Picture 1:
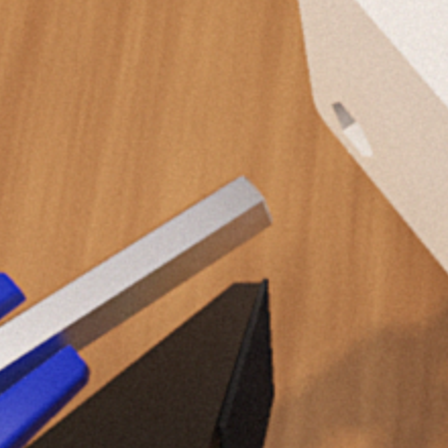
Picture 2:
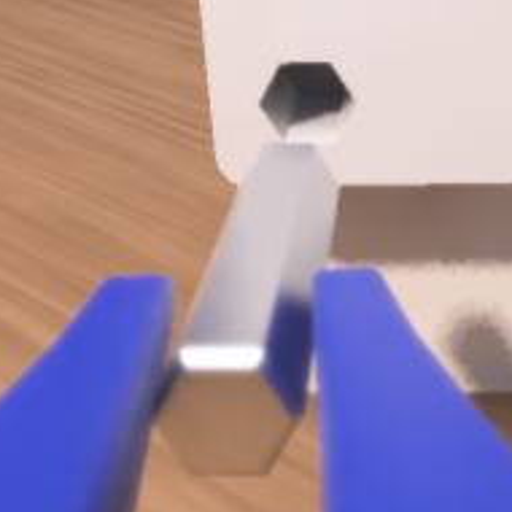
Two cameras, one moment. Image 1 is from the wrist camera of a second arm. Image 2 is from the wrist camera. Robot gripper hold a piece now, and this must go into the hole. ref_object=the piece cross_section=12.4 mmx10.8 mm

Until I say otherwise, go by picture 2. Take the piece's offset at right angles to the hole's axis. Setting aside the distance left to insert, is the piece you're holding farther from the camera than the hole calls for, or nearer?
Farther
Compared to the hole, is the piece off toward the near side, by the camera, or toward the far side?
Toward the far side, 1.7 mm.
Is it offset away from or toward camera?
Away
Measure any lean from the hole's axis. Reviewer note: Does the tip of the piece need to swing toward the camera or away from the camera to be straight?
The tip needs to swing 8.8° toward the camera.
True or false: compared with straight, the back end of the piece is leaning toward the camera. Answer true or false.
true
